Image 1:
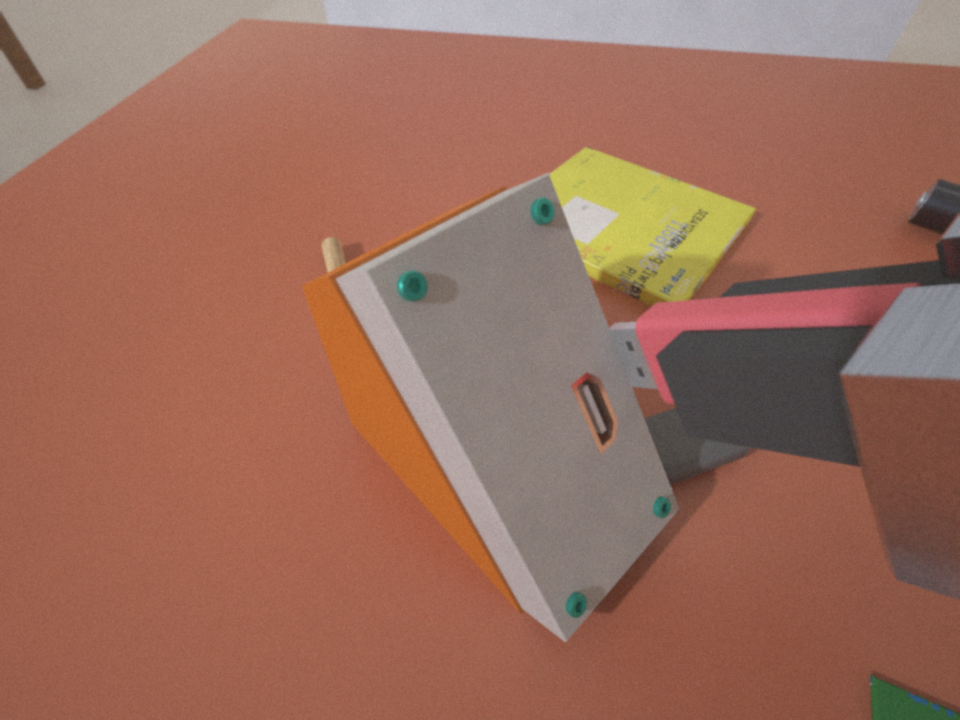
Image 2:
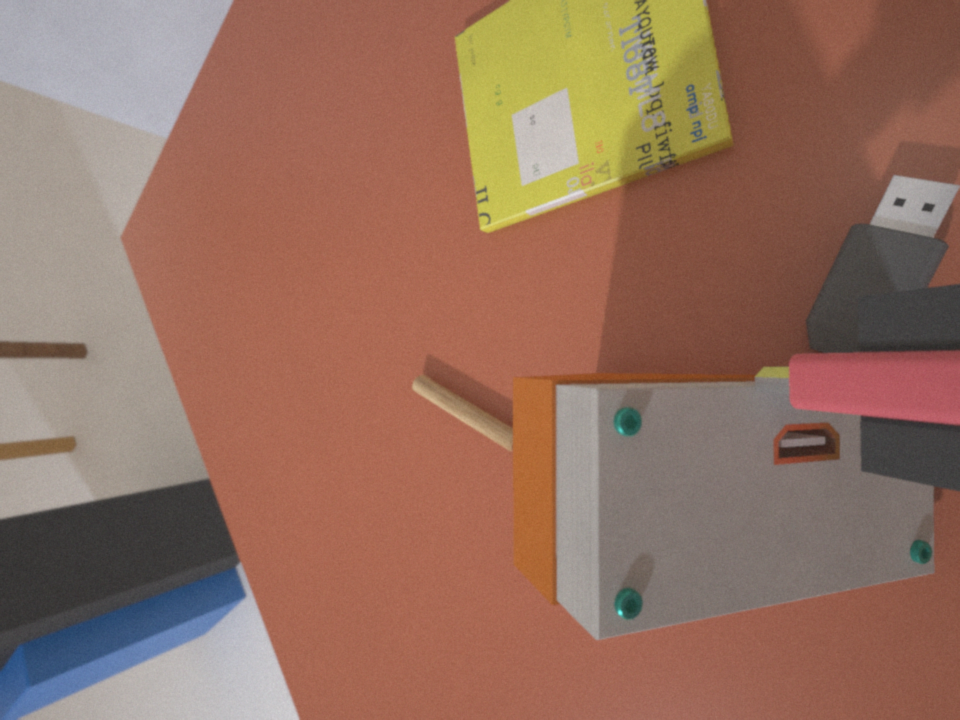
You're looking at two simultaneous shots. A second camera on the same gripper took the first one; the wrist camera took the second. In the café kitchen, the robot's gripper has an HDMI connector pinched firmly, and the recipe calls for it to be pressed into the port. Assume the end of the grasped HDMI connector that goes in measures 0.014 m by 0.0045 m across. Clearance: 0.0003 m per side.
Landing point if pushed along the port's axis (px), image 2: (782, 378)
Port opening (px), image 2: (807, 442)
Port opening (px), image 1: (597, 410)
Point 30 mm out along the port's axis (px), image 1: (741, 436)

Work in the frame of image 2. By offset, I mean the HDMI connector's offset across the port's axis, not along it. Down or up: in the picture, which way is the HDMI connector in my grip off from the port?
up

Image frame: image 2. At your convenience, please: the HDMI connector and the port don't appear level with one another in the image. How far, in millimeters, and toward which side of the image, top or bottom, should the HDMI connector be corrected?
Toward the bottom, 11.6 mm
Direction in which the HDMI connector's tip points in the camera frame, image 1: [-0.53, -0.03, 0.85]

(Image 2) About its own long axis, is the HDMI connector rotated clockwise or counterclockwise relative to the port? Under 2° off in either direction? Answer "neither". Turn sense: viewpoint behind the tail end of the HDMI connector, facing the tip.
neither
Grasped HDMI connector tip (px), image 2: (783, 378)
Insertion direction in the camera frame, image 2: [-0.31, 0.01, 0.95]

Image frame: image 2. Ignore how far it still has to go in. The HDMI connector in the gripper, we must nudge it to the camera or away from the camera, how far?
Away from the camera, 7.5 mm.

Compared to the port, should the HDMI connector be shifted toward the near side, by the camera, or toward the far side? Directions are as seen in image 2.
Toward the far side, 7.5 mm.
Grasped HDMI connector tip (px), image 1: (625, 352)
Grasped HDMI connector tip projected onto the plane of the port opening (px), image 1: (624, 352)
